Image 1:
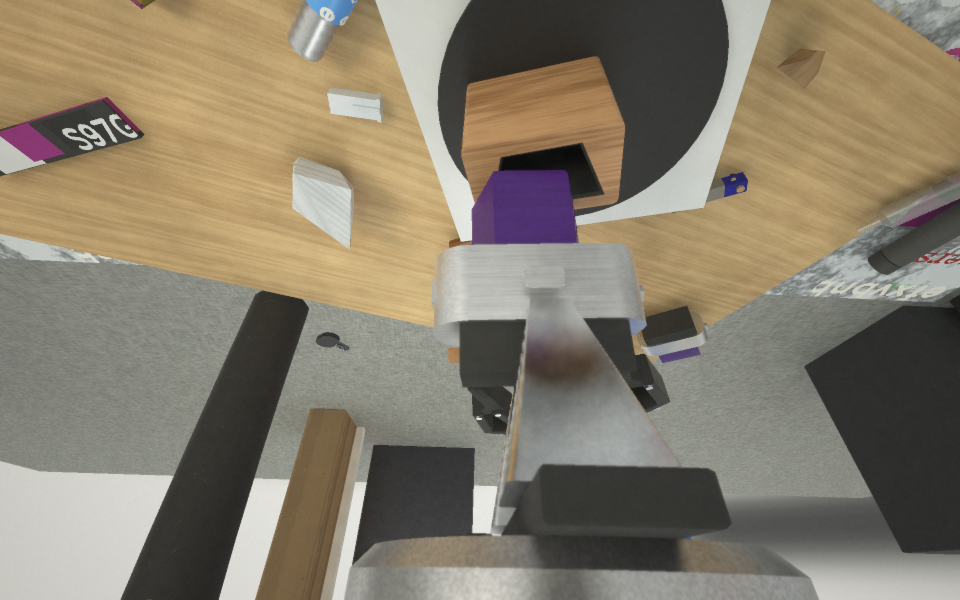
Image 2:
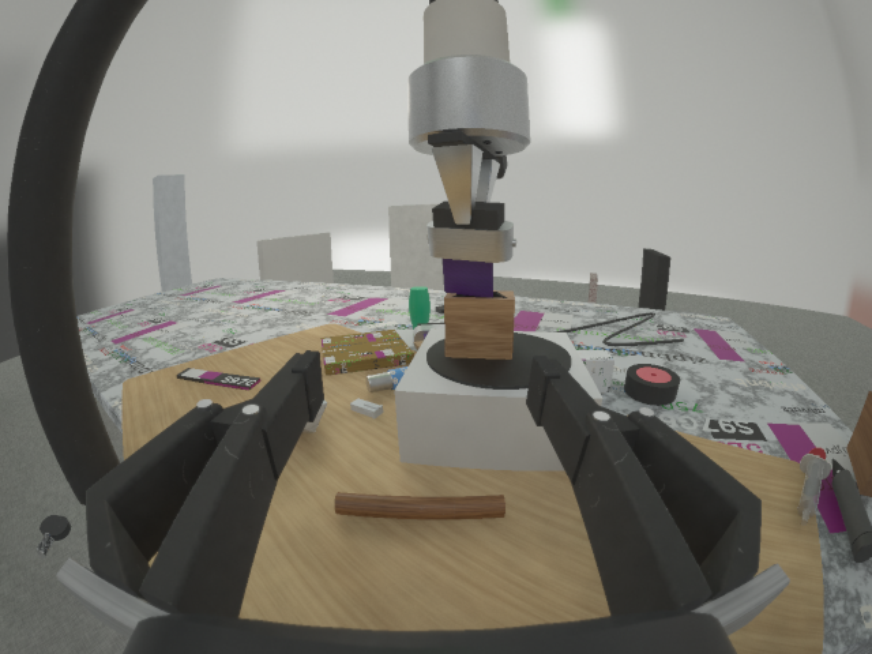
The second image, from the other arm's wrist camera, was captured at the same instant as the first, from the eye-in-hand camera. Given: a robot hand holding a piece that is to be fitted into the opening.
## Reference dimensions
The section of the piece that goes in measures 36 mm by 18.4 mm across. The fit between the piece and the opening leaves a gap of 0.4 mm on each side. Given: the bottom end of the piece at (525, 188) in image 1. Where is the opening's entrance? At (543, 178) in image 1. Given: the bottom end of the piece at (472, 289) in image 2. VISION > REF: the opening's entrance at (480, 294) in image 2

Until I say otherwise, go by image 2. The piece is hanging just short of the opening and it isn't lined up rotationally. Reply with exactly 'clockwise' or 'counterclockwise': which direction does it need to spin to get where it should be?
counterclockwise
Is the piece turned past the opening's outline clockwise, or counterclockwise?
clockwise
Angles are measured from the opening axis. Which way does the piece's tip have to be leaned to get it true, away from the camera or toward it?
Toward
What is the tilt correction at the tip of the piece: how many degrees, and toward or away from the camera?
15.2° toward the camera
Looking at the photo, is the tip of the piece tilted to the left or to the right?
To the right.
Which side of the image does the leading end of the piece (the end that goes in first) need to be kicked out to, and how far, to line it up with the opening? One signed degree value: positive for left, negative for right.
1.5°
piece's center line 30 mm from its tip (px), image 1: (532, 270)
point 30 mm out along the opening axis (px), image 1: (551, 243)
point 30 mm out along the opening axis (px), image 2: (480, 253)
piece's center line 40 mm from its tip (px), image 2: (470, 237)
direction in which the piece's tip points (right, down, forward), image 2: [0.07, 0.86, 0.51]
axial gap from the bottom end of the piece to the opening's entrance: 3.2 mm
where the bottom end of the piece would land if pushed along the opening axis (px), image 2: (472, 294)
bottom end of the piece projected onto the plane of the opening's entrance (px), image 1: (525, 182)
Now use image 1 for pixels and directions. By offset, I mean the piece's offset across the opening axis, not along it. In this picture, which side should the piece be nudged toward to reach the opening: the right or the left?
It should be nudged toward the right.
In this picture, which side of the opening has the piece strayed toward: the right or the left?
It has strayed toward the left.
